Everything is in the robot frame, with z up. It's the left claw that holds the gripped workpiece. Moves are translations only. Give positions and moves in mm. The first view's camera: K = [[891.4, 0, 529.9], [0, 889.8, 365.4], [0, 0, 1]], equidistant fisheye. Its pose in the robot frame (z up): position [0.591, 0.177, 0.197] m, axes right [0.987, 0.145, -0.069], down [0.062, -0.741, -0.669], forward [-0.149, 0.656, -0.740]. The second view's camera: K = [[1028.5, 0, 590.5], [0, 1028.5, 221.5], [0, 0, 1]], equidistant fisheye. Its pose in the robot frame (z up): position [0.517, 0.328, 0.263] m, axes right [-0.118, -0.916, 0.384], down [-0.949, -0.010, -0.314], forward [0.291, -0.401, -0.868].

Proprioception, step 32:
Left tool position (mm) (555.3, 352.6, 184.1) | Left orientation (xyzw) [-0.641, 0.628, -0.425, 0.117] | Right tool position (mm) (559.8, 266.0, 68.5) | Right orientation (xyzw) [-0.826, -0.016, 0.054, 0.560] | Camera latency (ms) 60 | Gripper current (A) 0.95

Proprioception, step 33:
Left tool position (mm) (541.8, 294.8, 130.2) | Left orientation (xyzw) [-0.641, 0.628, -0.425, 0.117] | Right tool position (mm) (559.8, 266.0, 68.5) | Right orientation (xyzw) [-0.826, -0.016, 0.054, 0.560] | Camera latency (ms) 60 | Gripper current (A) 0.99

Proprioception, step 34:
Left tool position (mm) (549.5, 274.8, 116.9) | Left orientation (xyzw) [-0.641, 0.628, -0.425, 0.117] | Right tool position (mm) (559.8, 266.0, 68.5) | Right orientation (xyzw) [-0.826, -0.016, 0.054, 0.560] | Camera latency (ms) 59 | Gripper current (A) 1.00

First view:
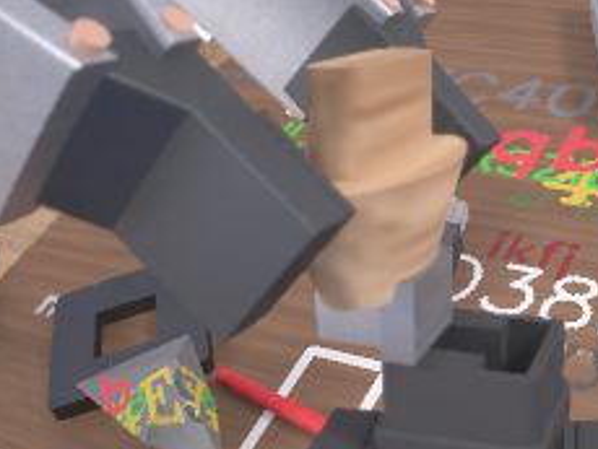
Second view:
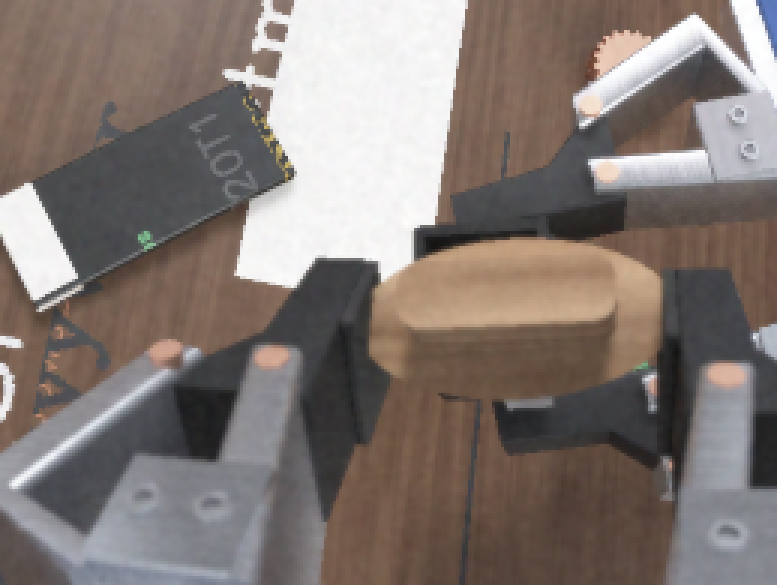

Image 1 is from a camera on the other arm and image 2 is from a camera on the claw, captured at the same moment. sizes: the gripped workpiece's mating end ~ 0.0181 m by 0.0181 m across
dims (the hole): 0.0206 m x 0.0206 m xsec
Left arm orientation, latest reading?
[-0.641, 0.628, -0.425, 0.117]
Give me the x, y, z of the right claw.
(559.8, 266.0, 68.5)
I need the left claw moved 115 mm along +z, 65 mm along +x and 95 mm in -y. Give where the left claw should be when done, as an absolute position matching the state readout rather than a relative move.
(614.5, 179.8, 231.9)
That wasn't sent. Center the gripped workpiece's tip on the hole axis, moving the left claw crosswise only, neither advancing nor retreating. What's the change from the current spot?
(13.9, 6.5, -3.3)
